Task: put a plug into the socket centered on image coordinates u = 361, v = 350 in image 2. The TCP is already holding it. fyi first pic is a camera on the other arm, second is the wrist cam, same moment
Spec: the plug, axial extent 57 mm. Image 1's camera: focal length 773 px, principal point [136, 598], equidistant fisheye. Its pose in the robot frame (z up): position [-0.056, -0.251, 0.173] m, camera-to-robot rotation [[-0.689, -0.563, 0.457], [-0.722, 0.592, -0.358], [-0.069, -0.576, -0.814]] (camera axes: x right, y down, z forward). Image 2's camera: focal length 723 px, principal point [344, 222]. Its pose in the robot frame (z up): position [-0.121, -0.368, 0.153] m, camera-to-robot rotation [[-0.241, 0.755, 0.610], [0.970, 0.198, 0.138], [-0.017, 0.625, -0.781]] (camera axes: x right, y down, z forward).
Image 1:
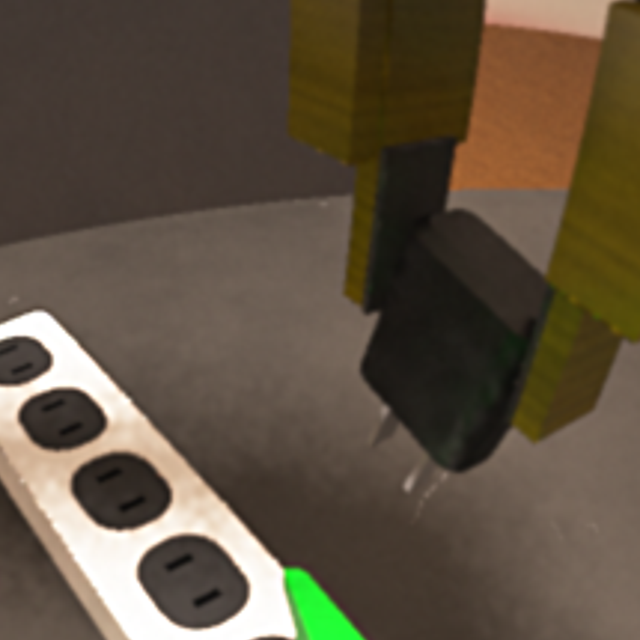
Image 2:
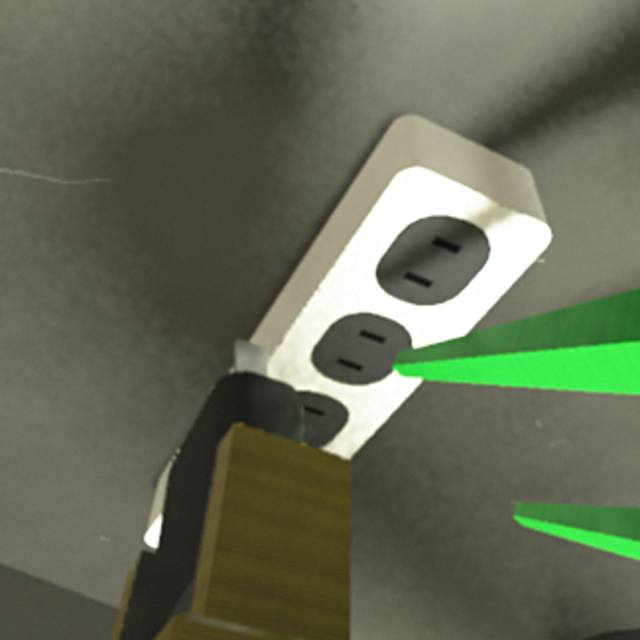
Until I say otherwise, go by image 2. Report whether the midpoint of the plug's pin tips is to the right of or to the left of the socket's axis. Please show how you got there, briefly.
Tip at [238, 369], socket at [361, 350]
Gap along the axis ≈ 37.0 mm
Pushed straight in, it lands at [259, 246]
Its miss has a component of 108.6 px left
Scale that way ≈ 3.96 px/mm
Offset = 108.6 / 3.96 = 27.4 mm
Answer: left

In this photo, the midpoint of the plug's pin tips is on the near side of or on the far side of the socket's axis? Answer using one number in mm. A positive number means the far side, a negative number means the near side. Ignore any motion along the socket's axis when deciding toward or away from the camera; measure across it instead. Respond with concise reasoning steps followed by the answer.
Image 2: tip at [238, 369], socket at [361, 350]
Image 1: tip at [397, 462], socket at [192, 579]
Let g be the gap along the axis, d the offset away from image 2's camera, and s the offset to the right in image 2
s ≈ -27.4 mm
In image 2 it looks 3.6 mm out along the axis: 0.75 g + 0.66 d + 0.06 s = 3.6
In image 1 it looks 43.8 mm across the axis (right is positive): -0.82 d - 0.58 s = 43.8
Solving: g = 36.9 mm, d = -34.0 mm
Answer: -34.0

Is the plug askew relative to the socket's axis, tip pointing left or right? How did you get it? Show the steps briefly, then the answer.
Tip at [238, 369]
10 mm back along its center line: [236, 404]
If it were straight, that would be at [231, 411]
The difference has a component of 4.8 px right
At about 5.41 px/mm, that's 4.8 / 5.41 = 0.9 mm
Its back end leans asin(0.9 / 10) = 5° that way, so its tip points left
Answer: left

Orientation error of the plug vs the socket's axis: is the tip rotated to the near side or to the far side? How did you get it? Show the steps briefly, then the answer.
If it were straight, the plug would be seen about 51° from end-on
It's seen about 40° from end-on
Its back end leans 51 - 40 = 11° to the near side, so its tip points to the far side
Answer: far side
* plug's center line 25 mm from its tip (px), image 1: [437, 386]
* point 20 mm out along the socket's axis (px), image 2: [361, 412]
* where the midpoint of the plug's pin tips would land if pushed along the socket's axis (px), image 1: [369, 568]

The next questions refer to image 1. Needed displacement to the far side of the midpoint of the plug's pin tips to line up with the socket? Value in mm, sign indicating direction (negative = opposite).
-10.9

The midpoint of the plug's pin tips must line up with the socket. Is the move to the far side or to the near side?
near side
